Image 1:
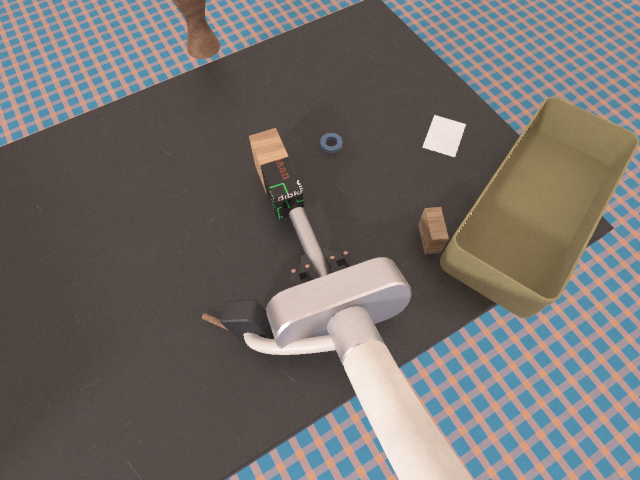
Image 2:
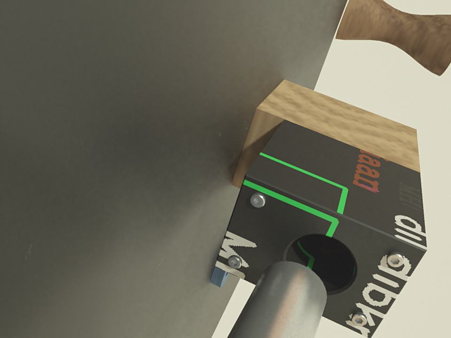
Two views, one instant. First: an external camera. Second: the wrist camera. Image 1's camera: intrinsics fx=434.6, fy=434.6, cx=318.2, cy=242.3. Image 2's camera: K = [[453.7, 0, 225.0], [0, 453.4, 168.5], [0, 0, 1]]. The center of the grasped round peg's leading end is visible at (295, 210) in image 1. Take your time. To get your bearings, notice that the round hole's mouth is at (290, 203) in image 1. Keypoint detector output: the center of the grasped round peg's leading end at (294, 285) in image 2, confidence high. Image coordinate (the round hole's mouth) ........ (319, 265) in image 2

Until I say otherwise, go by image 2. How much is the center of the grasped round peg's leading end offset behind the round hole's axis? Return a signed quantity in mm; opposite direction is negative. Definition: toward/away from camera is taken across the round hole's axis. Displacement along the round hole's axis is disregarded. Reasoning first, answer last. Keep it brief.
Image 2: tip at (294, 285), round hole at (319, 265)
Image 1: tip at (295, 210), round hole at (290, 203)
Let g be the gap along the axis, d the offset away from image 2's camera, and s the offset to the right in image 2
s ≈ -4.6 mm
In image 2 it looks 6.9 mm out along the axis: 0.59 g + 0.81 d + 0.02 s = 6.9
In image 1 it looks 8.8 mm out along the axis: 0.86 g + 0.01 d - 0.51 s = 8.8
Solving: g = 7.5 mm, d = 3.2 mm
Final answer: 3.2
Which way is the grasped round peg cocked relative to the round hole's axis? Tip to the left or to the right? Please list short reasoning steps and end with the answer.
Tip at (294, 285)
10 mm back along its center line: (283, 310)
If it were straight, that would be at (286, 311)
The difference has a component of 2.4 px to the left
At about 4.26 px/mm, that's 2.4 / 4.26 = 0.6 mm
Its back end leans asin(0.6 / 10) = 3° that way, so its tip points to the right
Final answer: Right
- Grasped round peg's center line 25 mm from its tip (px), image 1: (303, 228)
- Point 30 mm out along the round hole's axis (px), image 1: (299, 225)
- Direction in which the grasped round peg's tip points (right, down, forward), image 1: [-0.37, -0.85, 0.36]
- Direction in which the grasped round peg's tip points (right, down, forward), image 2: [0.39, -0.39, 0.84]
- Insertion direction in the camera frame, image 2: [0.33, -0.40, 0.86]
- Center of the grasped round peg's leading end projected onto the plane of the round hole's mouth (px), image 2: (300, 268)
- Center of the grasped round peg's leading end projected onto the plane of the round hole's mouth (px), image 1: (293, 204)
